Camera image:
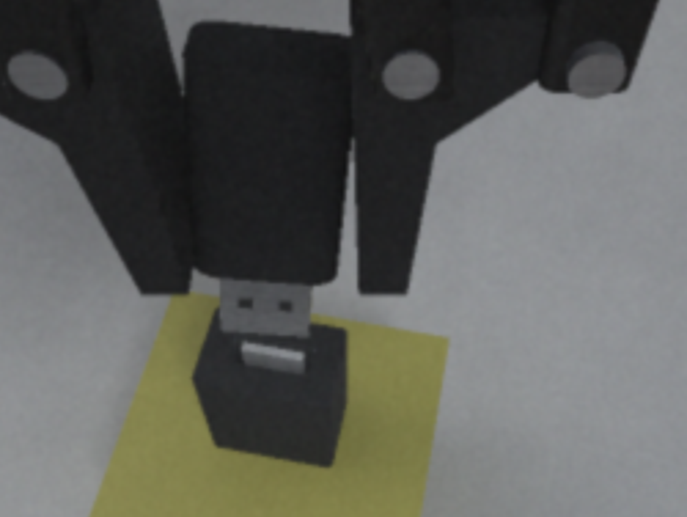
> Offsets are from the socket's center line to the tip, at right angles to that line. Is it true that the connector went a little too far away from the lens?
No
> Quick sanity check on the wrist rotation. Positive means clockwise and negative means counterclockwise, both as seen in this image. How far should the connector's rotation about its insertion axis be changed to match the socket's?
10°
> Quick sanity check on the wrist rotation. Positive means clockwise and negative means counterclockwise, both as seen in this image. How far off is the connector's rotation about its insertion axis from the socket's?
-10°
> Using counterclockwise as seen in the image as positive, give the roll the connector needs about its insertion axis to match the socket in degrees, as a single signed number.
-10
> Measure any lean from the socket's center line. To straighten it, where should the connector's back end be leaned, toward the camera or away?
It should be leaned toward the camera.
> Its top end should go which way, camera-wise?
Toward the camera.
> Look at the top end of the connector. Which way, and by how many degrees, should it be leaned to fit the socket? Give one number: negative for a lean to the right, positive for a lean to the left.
+7°
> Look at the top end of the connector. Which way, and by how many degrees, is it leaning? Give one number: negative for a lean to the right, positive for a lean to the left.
-7°
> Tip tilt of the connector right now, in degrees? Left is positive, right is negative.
+7°
